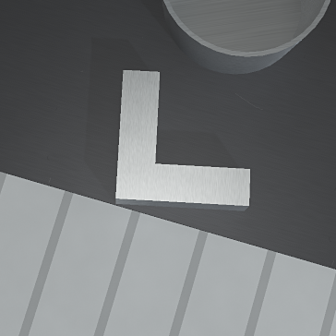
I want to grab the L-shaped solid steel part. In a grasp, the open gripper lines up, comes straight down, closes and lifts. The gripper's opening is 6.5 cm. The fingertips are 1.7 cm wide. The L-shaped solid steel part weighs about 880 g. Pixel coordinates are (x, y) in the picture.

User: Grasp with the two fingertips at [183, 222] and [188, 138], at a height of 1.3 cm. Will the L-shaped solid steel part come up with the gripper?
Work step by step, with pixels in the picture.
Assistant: Way in: clear.
The fingers overlap it by 1.1 cm from their tips.
Width at the pads: 2.8 cm
Once gripped, the pads press on it head-on.
Weight: about 880 g
Center of mass: [163, 158], 2.8 cm horizontally from the middle of where it's gripped
The pads can hold that.
Answer: Yes
